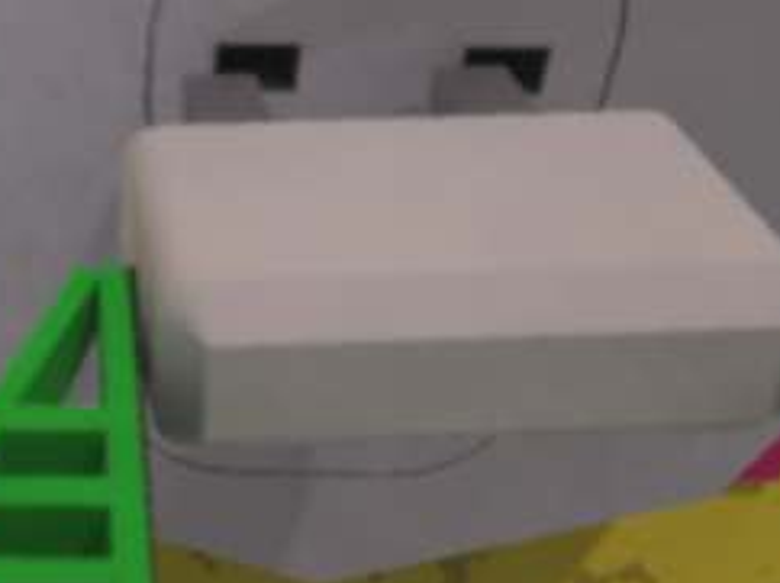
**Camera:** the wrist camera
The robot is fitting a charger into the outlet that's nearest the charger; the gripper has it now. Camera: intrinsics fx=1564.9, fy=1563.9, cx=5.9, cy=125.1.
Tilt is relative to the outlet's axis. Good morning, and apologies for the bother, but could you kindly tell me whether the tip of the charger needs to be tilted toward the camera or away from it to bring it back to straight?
Toward

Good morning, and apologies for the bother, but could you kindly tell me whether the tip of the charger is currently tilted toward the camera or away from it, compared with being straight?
Away

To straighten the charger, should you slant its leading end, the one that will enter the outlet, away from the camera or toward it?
toward

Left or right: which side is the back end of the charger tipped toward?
Right

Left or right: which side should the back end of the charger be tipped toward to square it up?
Left

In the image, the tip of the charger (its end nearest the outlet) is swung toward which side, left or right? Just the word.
left

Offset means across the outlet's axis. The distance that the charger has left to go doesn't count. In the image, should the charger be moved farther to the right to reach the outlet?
Yes

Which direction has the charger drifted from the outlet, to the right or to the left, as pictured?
It has drifted to the left.
